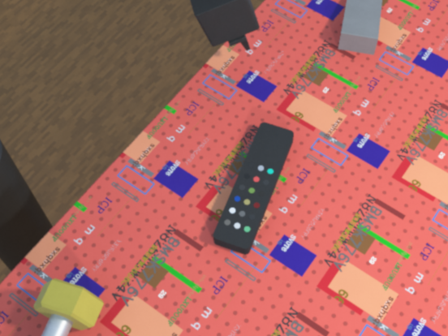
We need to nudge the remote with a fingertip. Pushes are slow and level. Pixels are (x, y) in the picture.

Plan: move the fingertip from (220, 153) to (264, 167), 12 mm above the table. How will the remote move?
It slides, and turns clockwise by about 20° (seen from above).
